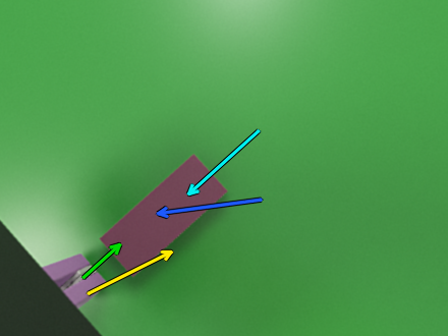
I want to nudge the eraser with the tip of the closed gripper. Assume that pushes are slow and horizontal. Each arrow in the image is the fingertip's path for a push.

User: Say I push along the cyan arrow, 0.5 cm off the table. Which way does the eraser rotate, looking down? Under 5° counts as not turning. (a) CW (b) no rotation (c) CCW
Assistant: b
